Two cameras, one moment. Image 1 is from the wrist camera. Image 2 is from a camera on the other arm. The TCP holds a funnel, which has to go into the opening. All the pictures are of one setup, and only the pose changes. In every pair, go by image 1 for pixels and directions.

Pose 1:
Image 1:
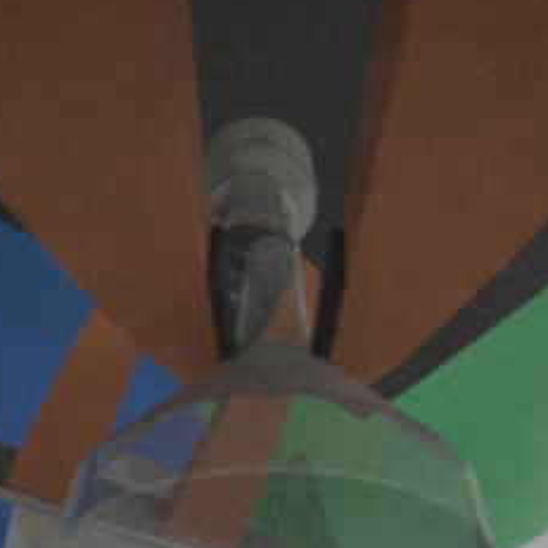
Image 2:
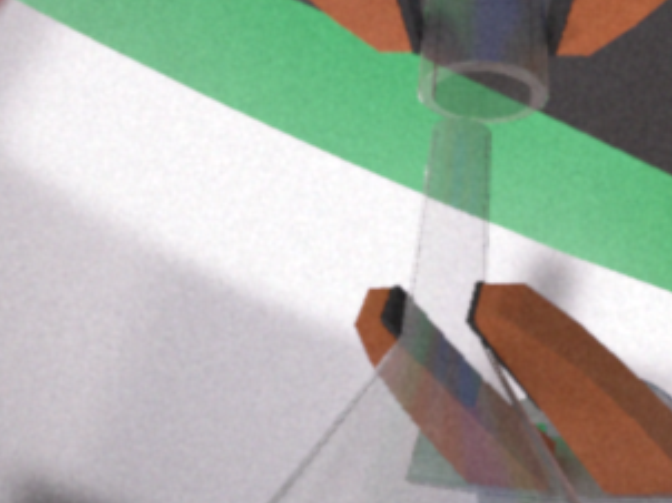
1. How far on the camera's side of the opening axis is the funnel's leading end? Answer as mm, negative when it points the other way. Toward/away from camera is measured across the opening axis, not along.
+4

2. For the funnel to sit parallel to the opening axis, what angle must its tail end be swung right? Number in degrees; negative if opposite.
-1
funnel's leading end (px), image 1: [272, 258]

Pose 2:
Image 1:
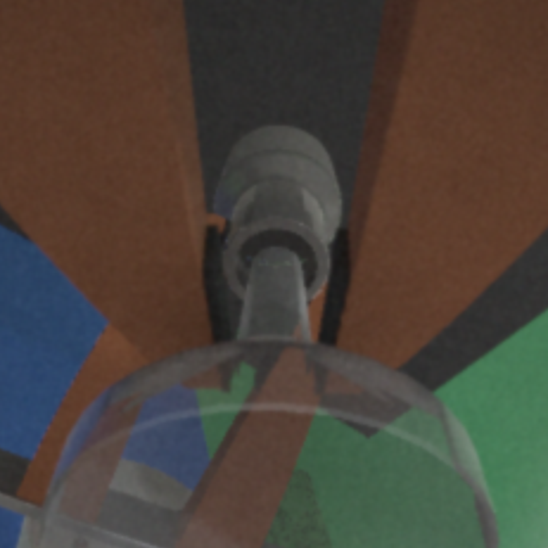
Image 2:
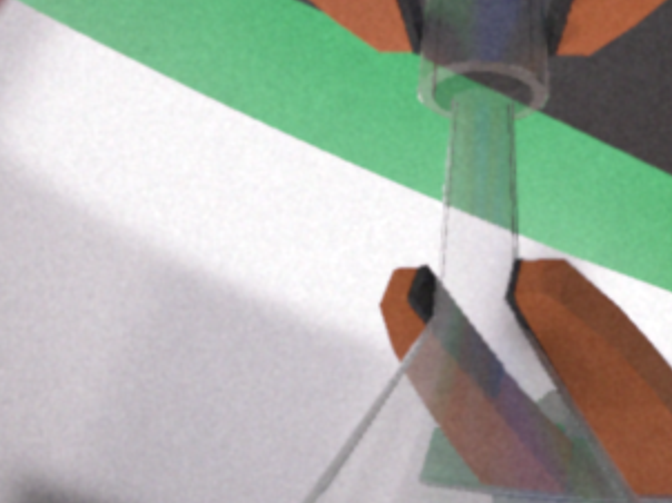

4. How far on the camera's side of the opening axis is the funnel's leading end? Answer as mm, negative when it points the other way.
0

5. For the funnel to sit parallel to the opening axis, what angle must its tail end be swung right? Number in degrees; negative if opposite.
0
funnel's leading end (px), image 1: [276, 269]

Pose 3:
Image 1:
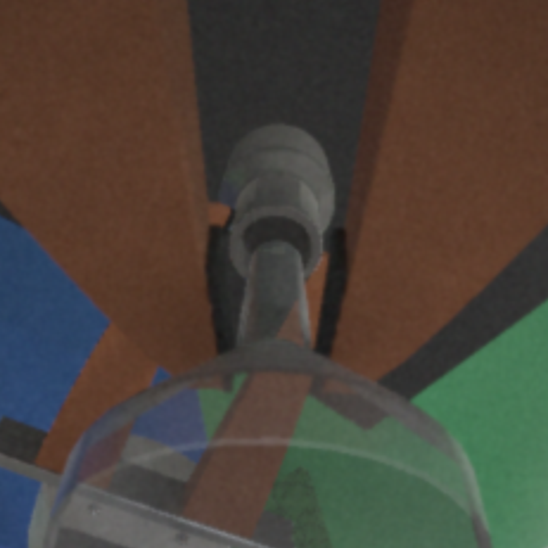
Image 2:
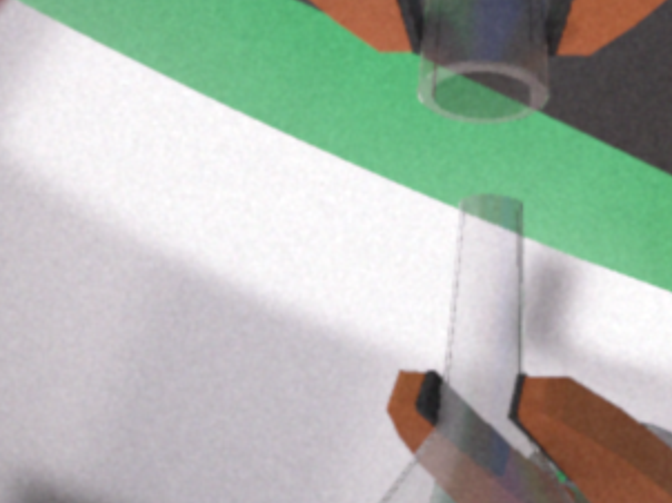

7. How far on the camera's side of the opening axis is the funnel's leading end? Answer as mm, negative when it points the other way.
+5

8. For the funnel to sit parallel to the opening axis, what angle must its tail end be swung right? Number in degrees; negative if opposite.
0
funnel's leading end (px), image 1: [276, 263]

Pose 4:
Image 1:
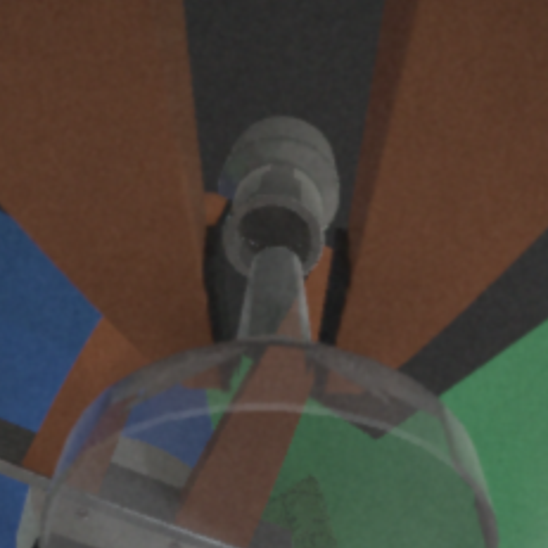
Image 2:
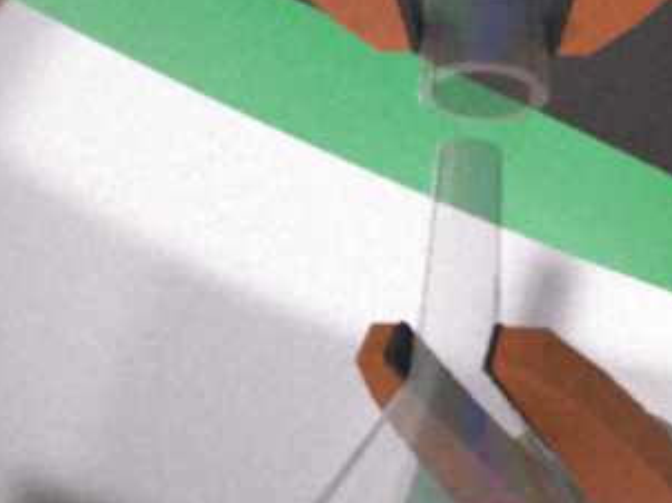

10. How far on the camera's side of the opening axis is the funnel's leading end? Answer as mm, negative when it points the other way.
-2

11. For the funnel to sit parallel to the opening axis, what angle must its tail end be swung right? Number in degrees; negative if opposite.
-2
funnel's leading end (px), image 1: [276, 269]
